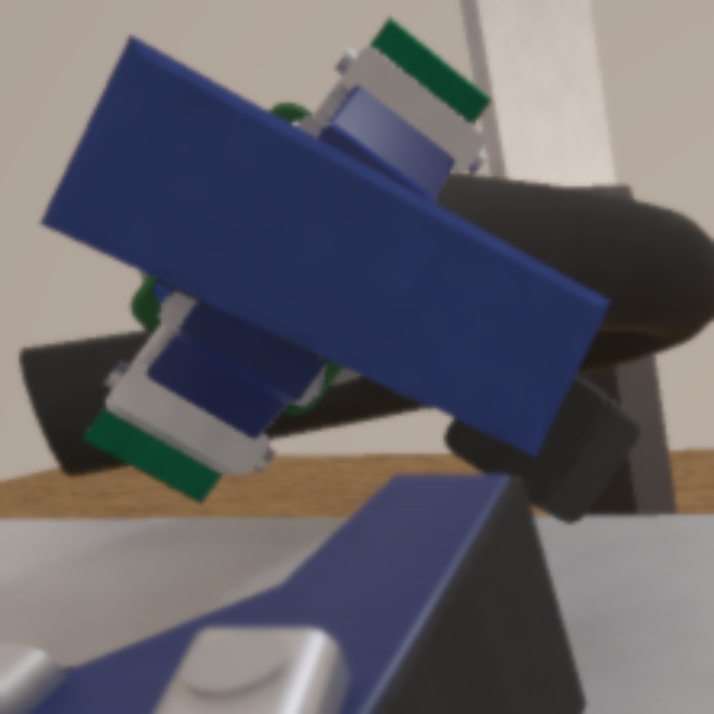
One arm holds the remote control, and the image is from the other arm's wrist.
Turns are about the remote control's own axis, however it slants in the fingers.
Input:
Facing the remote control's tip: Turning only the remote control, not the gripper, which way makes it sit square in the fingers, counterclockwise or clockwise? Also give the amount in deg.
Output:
9° clockwise
